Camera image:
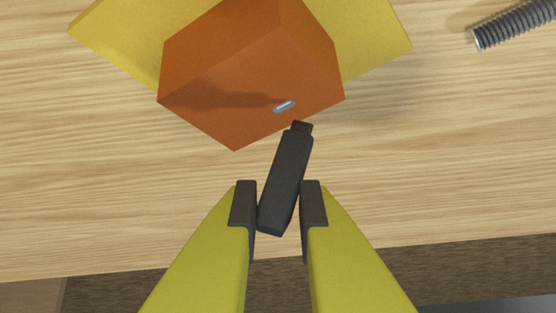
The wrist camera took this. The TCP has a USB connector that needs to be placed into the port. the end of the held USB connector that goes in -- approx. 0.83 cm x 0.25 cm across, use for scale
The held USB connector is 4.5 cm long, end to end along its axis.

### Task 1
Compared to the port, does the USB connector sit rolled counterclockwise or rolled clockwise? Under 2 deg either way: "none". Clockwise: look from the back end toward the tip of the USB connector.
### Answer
clockwise
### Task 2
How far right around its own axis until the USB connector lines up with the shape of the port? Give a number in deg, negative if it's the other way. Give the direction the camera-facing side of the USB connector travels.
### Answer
-35
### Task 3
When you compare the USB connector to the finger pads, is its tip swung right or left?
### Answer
right
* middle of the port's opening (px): (283, 106)
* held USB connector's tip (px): (303, 123)
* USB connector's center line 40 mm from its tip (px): (273, 217)
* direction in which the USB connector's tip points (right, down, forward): [0.28, -0.82, 0.51]
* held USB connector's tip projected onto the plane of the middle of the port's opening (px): (300, 102)
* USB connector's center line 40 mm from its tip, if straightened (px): (315, 221)
